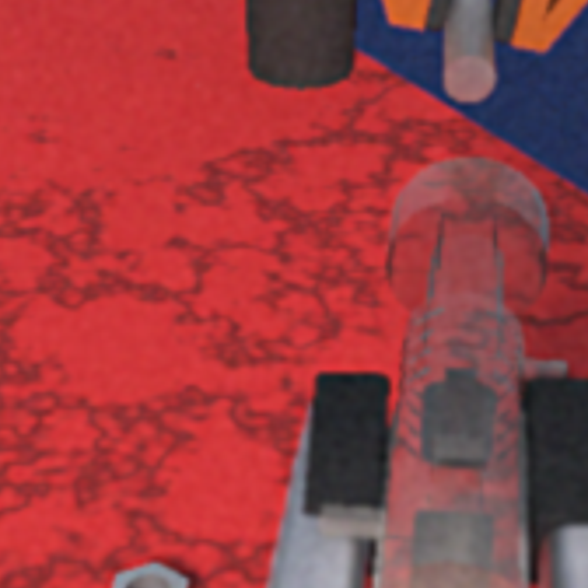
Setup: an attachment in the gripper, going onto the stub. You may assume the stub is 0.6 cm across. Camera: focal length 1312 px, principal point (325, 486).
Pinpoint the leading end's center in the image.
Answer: (468, 225)

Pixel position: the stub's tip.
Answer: (469, 79)

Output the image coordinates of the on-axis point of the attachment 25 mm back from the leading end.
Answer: (461, 369)

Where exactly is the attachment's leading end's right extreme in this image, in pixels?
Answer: (547, 223)

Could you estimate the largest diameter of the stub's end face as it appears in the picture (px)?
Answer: 51

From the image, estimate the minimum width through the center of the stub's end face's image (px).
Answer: 46

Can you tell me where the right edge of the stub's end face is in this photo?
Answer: (494, 77)

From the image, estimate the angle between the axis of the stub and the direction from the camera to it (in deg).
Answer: 29

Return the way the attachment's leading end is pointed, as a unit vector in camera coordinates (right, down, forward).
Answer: [0.11, -0.69, 0.72]

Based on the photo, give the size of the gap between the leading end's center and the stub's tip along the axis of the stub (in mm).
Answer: 23.5

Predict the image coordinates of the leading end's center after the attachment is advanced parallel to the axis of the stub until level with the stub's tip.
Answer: (466, 111)

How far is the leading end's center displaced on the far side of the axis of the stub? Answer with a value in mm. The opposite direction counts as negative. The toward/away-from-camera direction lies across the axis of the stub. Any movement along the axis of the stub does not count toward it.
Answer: +4.3

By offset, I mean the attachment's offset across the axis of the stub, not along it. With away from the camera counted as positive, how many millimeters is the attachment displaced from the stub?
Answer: 4.3 mm

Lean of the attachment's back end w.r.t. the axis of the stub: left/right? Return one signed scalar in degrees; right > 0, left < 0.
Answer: -2

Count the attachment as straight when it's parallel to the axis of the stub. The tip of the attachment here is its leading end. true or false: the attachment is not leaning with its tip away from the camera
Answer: false

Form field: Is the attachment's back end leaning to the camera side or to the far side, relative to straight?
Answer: The back end leans 2° to the camera side.

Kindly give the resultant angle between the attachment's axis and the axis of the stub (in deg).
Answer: 3
